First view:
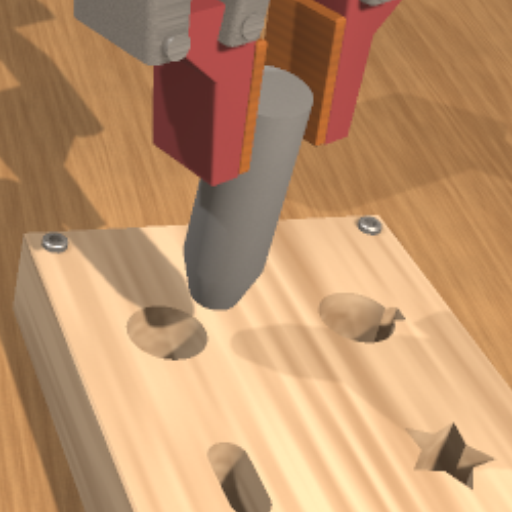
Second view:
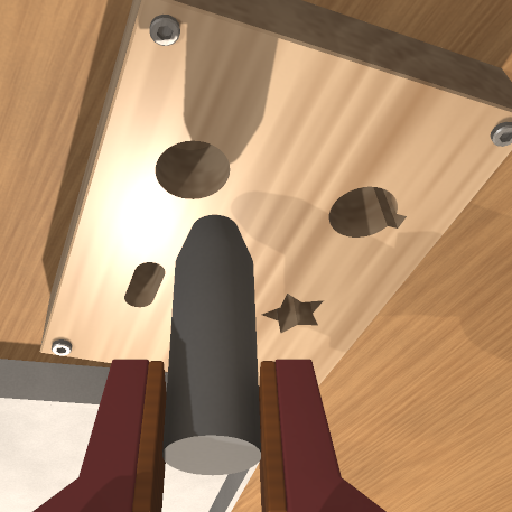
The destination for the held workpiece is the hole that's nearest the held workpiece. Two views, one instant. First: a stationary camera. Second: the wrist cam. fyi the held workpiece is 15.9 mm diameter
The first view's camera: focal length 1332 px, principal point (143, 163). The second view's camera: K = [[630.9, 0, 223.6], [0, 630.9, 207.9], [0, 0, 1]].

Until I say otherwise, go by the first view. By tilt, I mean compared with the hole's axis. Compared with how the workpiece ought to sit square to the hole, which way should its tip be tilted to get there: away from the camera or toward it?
Toward it

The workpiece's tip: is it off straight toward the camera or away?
Away, by 5°.

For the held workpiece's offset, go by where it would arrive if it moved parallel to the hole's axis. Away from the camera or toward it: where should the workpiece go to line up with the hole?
Away from it

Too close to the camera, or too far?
Too close.
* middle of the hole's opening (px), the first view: (167, 332)
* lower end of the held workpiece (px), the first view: (214, 292)
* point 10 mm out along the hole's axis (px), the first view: (175, 293)
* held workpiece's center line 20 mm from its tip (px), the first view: (235, 215)
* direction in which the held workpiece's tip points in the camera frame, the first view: [-0.16, 0.78, 0.60]
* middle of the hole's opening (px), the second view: (192, 171)
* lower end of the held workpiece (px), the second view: (214, 230)
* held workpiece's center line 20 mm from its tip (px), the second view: (213, 308)
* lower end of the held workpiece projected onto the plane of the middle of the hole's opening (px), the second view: (212, 190)
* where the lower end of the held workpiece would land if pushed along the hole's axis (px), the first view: (201, 343)

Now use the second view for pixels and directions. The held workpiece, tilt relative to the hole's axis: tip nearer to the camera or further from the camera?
nearer

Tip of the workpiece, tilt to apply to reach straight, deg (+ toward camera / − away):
-4°
